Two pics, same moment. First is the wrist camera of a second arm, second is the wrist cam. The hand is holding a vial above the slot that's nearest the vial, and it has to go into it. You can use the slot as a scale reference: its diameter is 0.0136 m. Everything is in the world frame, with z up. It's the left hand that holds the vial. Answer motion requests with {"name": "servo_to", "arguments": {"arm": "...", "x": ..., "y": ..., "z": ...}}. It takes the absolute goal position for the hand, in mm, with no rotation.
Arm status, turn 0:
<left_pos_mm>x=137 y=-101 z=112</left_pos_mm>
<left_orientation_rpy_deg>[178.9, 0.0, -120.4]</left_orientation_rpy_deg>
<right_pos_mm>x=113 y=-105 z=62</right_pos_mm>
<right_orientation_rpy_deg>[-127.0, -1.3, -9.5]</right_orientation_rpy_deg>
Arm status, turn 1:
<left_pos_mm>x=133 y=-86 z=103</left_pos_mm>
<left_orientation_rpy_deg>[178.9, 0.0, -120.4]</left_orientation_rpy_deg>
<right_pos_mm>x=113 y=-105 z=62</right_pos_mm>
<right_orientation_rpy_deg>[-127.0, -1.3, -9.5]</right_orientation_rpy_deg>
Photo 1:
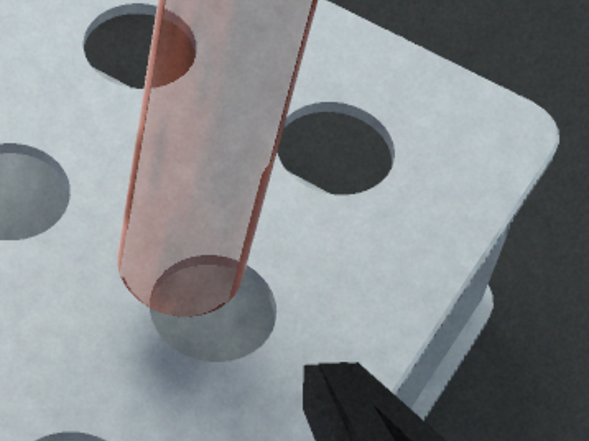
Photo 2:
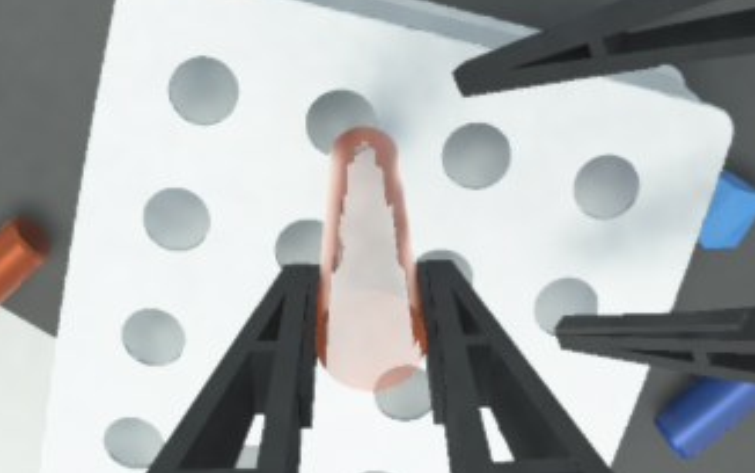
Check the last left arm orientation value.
[178.9, 0.0, -120.4]
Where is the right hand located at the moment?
x=113 y=-105 z=62
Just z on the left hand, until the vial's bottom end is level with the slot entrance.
{"name": "servo_to", "arguments": {"arm": "left", "x": 133, "y": -86, "z": 91}}
